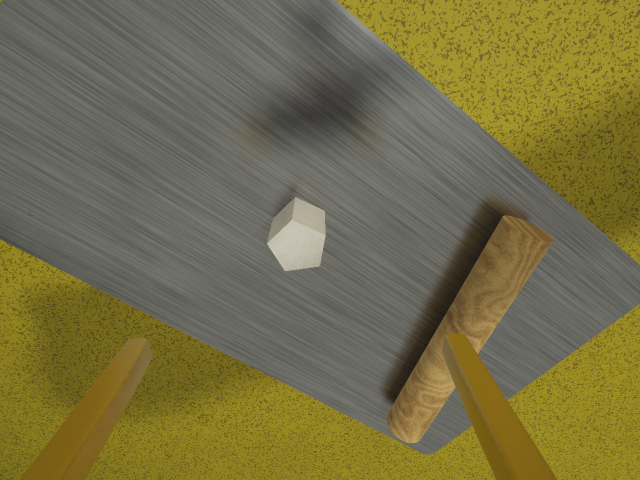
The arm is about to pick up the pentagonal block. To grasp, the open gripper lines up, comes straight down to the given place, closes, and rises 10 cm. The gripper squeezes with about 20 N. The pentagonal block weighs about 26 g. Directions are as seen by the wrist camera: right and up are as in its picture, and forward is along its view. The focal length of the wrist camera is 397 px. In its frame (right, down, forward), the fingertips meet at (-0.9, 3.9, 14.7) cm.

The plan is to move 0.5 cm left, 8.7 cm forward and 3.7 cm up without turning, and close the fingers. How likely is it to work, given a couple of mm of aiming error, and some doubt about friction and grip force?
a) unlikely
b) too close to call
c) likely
b

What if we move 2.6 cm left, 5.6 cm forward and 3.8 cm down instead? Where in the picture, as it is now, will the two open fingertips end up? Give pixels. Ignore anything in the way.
(146, 392) and (357, 389)

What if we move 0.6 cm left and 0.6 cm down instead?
(134, 363) and (426, 359)

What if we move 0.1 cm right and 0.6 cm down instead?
(152, 365) and (444, 361)

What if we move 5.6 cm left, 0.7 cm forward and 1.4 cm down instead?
(14, 378) and (293, 374)
